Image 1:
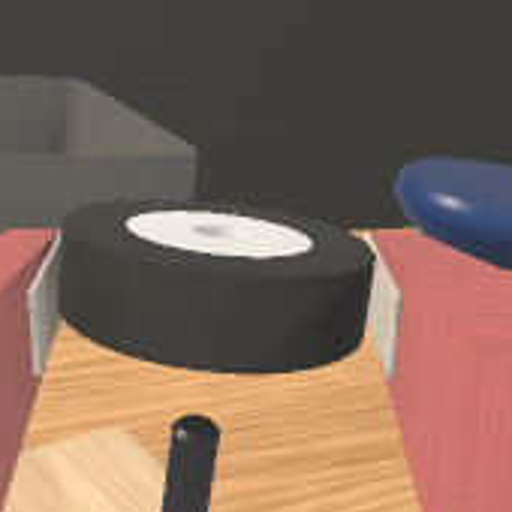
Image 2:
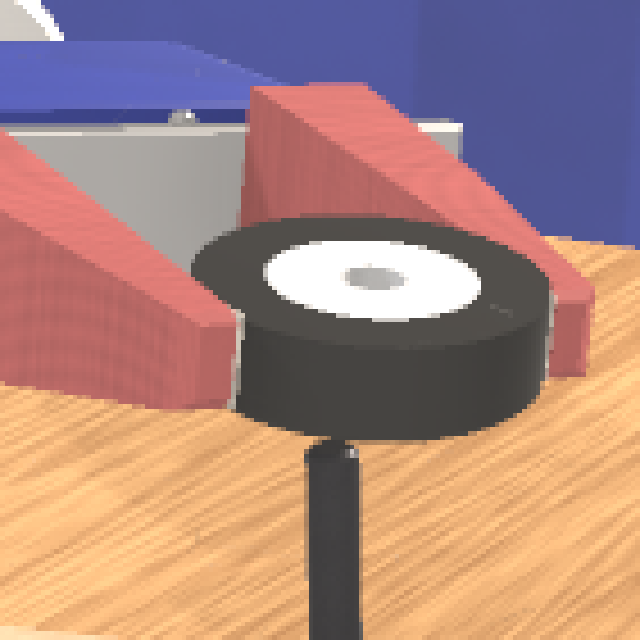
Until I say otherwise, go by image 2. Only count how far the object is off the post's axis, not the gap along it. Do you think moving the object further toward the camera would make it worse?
Yes
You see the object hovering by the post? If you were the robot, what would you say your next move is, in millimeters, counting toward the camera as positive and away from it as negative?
-8.5 mm
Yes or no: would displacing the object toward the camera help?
No
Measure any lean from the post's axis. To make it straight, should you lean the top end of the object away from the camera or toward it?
away
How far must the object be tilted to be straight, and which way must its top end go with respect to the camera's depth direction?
5 degrees, top end away from the camera
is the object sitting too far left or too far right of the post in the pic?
too far right
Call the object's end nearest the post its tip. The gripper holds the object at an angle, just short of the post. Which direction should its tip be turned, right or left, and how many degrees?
Right, 5 degrees
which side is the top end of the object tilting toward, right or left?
right
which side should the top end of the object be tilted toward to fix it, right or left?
left
